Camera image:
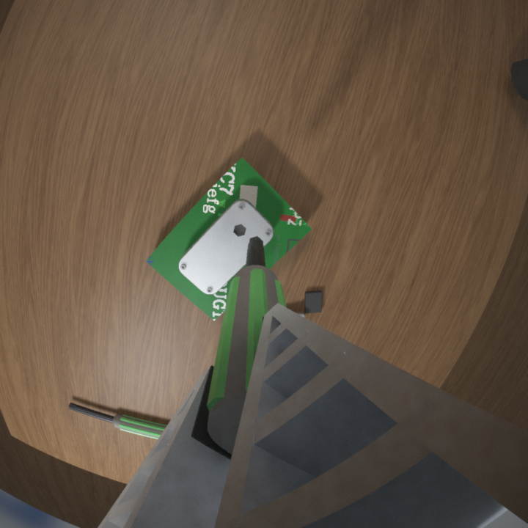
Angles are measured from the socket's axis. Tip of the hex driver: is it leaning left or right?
Right.
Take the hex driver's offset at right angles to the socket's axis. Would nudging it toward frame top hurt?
No
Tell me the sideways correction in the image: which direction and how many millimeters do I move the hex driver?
Left, 10.5 mm
